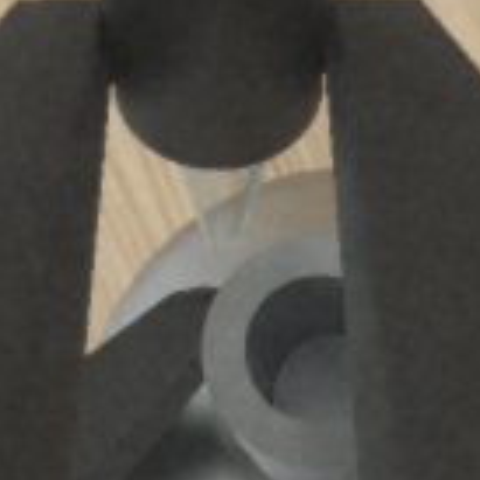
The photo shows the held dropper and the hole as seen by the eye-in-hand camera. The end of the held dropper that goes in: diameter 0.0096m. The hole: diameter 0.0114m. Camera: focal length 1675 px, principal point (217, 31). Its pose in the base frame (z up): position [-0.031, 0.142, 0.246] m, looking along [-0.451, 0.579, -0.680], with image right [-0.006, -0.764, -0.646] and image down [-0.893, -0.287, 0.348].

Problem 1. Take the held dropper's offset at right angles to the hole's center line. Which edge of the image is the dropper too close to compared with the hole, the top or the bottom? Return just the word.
top
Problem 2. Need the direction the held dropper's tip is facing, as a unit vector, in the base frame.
[-0.88, 0.30, -0.37]
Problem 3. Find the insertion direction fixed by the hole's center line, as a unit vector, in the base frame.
[-0.75, 0.32, -0.58]
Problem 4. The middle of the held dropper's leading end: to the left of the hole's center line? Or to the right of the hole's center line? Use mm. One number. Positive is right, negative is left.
-6.4
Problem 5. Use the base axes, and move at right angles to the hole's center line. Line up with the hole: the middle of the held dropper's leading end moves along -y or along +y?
-y
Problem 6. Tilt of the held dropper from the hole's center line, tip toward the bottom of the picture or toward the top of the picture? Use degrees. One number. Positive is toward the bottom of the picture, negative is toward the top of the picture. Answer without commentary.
12
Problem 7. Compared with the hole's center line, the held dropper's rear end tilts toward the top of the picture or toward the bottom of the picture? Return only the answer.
up
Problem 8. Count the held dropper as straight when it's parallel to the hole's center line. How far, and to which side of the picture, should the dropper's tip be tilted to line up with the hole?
7° to the right
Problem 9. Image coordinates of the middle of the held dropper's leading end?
(222, 244)
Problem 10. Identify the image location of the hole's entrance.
(318, 347)
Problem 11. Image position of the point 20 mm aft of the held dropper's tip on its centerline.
(219, 100)
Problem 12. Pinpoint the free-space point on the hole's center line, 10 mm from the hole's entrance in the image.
(306, 318)
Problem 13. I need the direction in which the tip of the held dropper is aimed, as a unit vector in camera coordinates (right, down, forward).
[0.01, 0.57, 0.82]
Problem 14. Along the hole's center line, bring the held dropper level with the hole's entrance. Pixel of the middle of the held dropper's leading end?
(234, 268)
